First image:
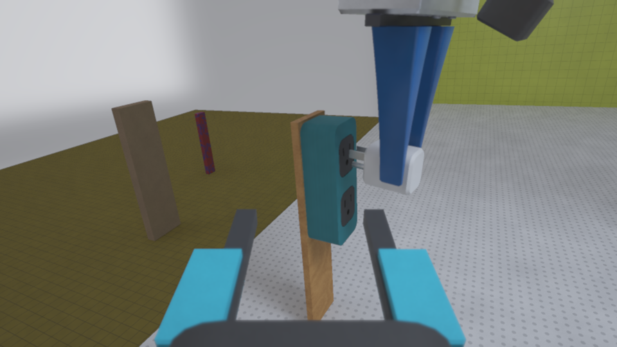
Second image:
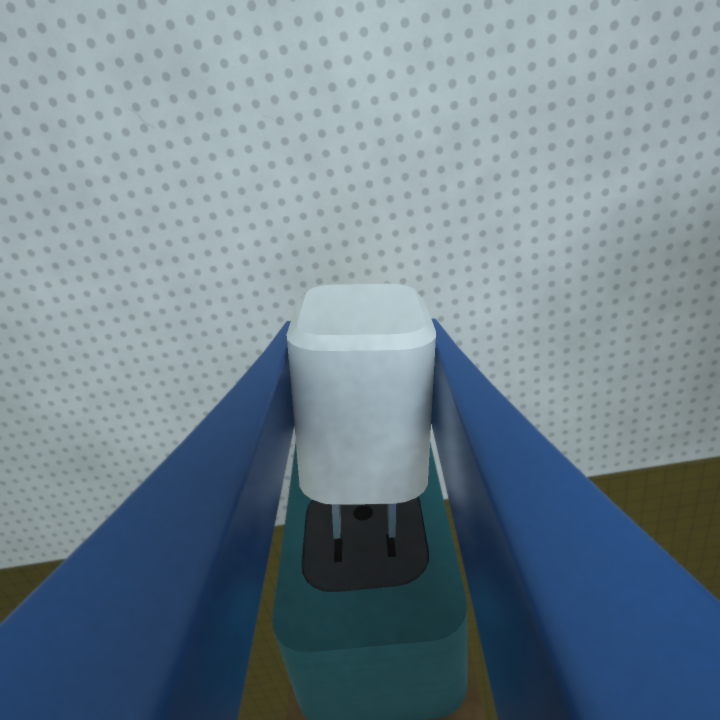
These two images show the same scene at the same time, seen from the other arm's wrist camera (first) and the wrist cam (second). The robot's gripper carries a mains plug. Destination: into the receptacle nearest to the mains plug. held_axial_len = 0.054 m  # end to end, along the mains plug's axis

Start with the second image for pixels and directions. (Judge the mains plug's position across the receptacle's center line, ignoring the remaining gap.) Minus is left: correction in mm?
-0.7 mm
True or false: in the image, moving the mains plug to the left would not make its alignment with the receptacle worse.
True
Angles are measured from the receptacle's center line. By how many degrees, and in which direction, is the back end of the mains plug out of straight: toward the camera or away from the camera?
4°, away from the camera
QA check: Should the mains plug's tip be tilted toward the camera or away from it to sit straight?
The tip should be tilted 4° away from the camera.
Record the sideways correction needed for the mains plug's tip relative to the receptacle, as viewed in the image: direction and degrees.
Right, 6°
